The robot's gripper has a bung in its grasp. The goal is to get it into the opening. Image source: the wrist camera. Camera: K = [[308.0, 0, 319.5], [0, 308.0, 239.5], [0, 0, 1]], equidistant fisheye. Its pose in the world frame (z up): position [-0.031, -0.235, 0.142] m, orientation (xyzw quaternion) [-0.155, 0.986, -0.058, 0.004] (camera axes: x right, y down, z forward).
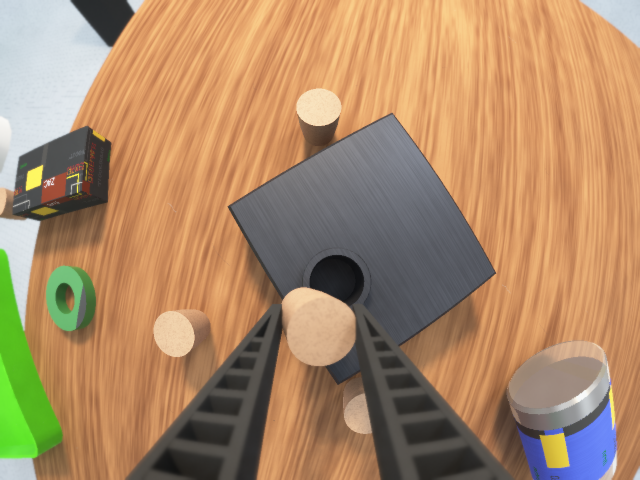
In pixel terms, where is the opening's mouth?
(337, 282)

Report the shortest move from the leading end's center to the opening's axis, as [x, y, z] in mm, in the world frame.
[-8.9, -13.6, 0.0]

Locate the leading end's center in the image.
(303, 309)

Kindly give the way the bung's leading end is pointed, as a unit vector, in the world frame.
[0.28, -0.05, -0.96]

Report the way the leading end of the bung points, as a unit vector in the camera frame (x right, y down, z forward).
[-0.26, -0.03, 0.96]

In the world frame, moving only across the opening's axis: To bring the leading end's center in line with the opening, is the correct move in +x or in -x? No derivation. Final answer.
-x

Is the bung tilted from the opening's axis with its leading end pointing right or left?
Left

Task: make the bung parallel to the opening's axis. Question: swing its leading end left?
No

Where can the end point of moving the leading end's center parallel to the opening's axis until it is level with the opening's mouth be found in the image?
(303, 309)

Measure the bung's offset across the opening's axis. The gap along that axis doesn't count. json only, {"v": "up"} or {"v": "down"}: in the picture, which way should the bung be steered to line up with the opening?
{"v": "up"}

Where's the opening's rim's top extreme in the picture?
(336, 254)

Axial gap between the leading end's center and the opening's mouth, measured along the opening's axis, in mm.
Unclear when looking along the axis: about 0 to 4 mm. A look from the side would help.

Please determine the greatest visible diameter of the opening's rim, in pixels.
55

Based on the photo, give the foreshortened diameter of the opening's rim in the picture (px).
54

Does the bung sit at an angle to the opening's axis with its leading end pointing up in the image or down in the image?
Up

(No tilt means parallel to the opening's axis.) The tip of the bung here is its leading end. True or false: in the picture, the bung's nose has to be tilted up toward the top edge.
False

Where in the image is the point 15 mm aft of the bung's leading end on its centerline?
(312, 321)

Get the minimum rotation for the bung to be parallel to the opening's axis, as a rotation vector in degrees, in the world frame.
[3, 16, 0]
